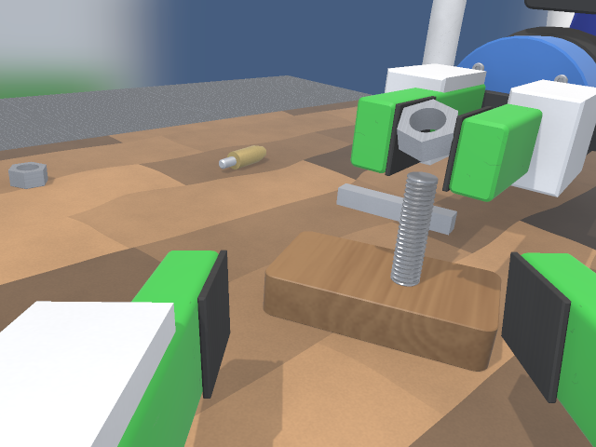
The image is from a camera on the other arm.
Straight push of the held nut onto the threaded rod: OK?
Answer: Not yet. Swing the held nut's upper end 8° right and 31° away from the camera, pivoting on its leading end. Then slide it straight on.
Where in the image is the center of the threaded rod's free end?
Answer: (422, 176)
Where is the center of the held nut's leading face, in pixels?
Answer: (428, 141)
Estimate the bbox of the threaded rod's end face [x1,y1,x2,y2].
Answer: [407, 171, 438, 181]
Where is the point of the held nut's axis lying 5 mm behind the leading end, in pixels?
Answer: (427, 128)
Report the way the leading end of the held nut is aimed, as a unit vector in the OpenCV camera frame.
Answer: [0.20, 0.61, 0.76]
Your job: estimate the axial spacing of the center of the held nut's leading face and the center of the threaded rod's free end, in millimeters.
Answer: 11 mm
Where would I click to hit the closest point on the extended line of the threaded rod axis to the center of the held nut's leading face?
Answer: (428, 141)
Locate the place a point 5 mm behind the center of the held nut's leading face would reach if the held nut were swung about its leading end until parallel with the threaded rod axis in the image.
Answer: (431, 124)
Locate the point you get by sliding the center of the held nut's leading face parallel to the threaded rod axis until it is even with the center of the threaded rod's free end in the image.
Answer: (422, 176)
